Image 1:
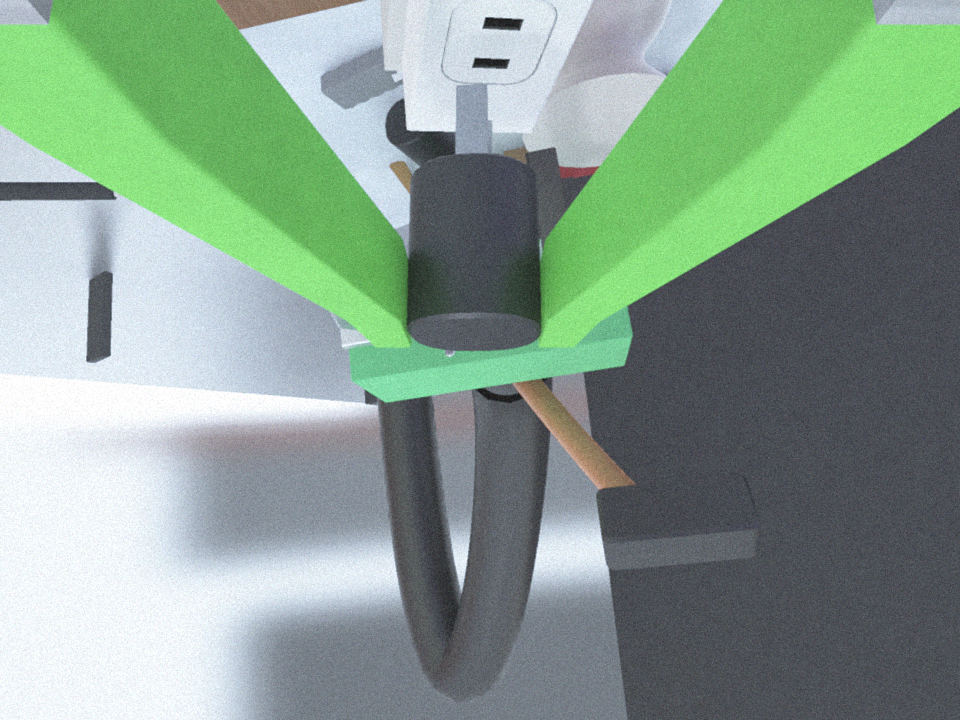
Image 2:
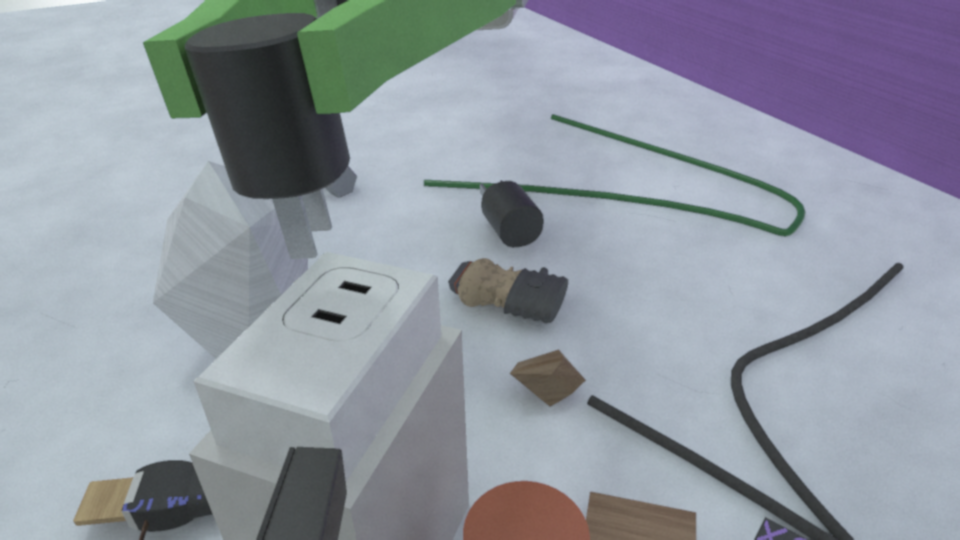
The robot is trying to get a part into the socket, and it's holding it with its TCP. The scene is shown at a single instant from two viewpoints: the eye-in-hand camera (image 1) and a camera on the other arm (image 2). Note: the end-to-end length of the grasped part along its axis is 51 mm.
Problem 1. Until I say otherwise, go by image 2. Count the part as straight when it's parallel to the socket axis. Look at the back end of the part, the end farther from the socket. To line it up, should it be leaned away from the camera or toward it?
Toward it
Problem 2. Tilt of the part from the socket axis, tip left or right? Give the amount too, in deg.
Right, 4.3°
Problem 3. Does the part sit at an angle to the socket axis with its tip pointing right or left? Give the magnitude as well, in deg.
Right, 4.3°
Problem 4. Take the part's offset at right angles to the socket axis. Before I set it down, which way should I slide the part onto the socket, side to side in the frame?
Right
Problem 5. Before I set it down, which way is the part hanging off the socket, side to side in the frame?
Left
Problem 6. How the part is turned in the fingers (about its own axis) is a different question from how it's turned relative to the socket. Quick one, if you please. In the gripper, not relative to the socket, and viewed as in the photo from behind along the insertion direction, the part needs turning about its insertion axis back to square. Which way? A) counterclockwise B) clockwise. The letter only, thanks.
B
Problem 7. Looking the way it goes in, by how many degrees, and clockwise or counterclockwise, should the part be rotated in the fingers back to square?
It should be rotated 5.3° clockwise back to square.
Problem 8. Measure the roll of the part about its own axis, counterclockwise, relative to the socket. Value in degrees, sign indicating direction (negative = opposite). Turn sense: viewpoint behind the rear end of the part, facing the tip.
+15.9
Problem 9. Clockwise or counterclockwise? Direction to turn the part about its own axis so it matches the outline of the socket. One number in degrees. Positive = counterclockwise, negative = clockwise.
-15.9
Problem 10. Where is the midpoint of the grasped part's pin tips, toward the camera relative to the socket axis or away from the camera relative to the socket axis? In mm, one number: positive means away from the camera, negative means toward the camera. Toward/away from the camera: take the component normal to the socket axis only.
+5
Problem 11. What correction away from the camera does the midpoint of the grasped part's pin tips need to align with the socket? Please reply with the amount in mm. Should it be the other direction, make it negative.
-5
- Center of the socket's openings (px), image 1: (496, 44)
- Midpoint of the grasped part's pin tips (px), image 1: (475, 104)
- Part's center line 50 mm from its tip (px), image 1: (474, 332)
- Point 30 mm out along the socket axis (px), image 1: (510, 169)
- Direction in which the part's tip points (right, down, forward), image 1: [0.00, -0.97, 0.22]
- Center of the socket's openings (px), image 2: (342, 301)
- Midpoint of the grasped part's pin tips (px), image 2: (312, 243)
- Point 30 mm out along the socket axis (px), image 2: (324, 196)
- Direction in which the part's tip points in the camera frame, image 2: [0.10, 0.83, 0.55]
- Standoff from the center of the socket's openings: 15 mm
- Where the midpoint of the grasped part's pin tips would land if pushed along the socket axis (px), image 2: (322, 294)
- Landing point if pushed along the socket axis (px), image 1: (468, 40)
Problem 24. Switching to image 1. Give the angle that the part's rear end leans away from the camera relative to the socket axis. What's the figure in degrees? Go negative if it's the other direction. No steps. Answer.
-1.3
